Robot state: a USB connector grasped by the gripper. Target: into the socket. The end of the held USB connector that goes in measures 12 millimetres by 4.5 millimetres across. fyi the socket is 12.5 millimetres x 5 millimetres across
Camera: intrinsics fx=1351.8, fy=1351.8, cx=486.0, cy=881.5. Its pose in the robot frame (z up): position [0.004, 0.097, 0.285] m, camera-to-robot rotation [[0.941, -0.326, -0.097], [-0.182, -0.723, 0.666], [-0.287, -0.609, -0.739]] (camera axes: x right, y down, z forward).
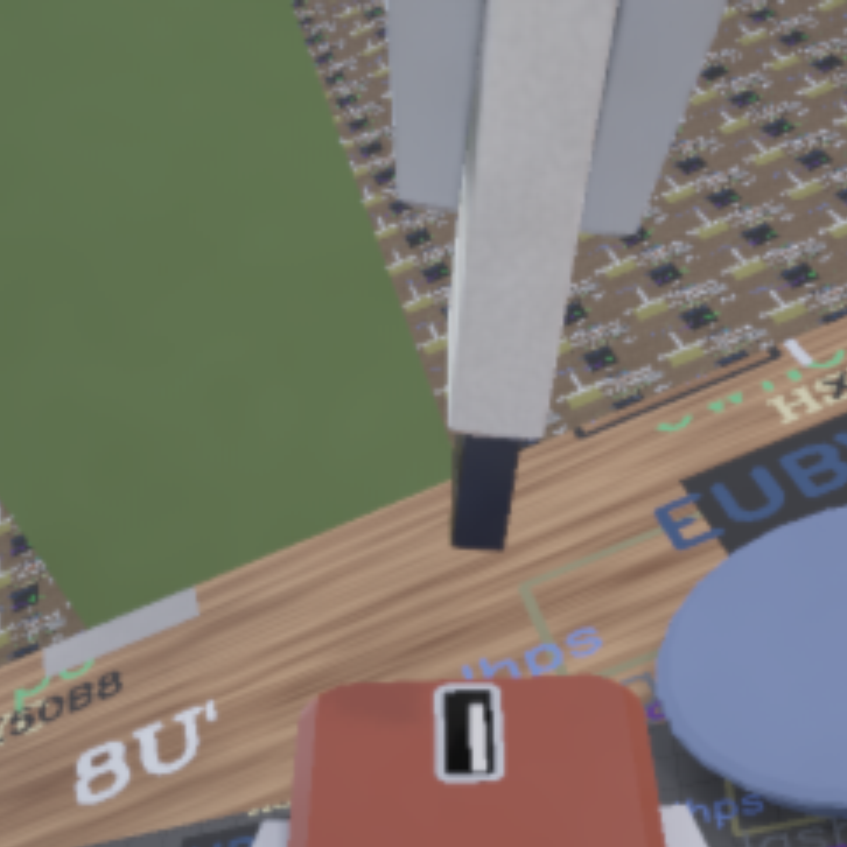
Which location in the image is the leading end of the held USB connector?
(476, 507)

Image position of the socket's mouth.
(468, 731)

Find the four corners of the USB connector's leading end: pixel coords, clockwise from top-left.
(450, 463), (501, 467), (504, 554), (450, 549)

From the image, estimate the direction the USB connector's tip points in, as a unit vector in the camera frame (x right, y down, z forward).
[-0.11, 0.61, 0.78]

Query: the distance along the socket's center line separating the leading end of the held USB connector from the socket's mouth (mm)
27.3

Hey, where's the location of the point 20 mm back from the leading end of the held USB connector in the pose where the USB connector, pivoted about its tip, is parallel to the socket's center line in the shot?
(469, 275)

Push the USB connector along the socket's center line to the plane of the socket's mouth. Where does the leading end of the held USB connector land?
(483, 740)

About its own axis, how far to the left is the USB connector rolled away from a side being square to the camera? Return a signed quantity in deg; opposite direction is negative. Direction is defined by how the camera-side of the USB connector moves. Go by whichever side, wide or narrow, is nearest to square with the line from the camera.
-5.1

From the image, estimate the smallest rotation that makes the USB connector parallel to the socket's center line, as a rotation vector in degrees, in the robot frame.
[-4, -7, 1]

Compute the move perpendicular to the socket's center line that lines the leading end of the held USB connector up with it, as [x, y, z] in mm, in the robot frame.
[-1.2, 1.6, 0.4]

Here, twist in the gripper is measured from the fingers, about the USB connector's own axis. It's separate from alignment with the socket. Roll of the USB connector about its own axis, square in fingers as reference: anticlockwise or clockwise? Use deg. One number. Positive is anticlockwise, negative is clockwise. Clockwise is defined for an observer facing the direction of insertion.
0.5

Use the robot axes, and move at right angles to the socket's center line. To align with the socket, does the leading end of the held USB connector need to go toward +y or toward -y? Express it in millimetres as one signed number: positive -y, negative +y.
-1.6

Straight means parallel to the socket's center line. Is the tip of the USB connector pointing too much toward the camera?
No

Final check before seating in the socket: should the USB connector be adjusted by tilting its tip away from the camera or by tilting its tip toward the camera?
It should be adjusted by tilting its tip 2.5° toward the camera.

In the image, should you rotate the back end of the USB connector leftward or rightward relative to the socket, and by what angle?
Leftward, 7.7°

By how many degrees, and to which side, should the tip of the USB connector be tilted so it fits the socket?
7.7° to the right

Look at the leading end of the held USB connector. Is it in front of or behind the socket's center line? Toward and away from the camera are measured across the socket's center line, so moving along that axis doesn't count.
in front

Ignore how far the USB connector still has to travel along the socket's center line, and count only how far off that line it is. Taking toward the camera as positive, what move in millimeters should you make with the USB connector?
-1.4 mm
